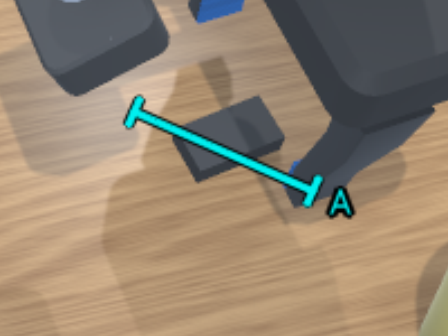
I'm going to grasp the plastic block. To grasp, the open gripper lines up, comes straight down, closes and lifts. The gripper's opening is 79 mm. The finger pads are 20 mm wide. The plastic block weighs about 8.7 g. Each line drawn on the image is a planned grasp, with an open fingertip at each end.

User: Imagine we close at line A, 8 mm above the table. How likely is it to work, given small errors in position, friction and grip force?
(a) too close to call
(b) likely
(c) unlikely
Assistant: b
